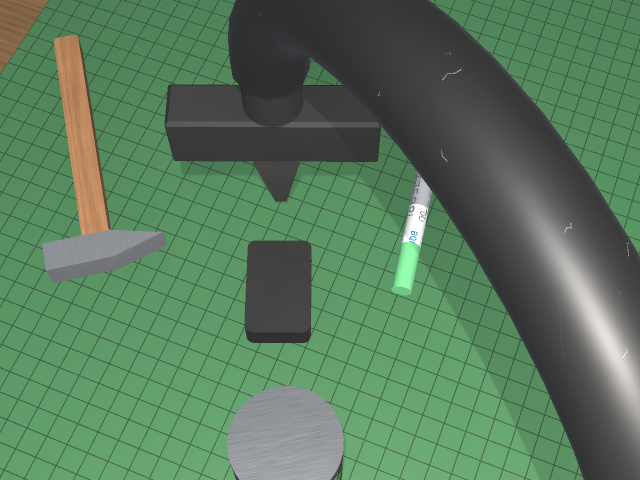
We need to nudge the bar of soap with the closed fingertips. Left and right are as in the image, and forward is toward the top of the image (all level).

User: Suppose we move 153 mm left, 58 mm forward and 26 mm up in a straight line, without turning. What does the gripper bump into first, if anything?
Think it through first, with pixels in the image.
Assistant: Path of the gripper's tip: (281, 199) to (95, 123)
Height above the table: 15 mm to 41 mm
Nothing is in the way.
Answer: Nothing
